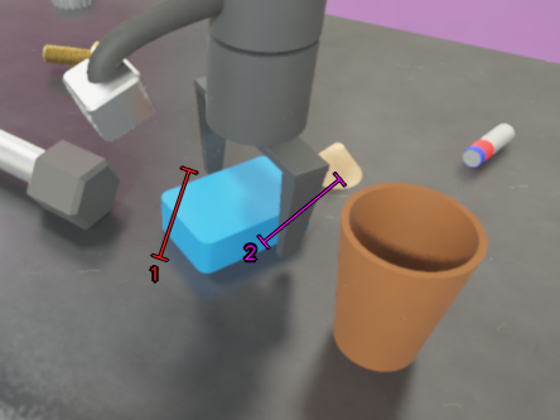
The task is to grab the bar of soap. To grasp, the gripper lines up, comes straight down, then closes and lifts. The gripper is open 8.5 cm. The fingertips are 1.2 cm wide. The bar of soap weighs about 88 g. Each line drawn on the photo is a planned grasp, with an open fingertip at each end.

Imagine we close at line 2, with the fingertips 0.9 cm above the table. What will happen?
A finger hits the bar of soap on the way in.
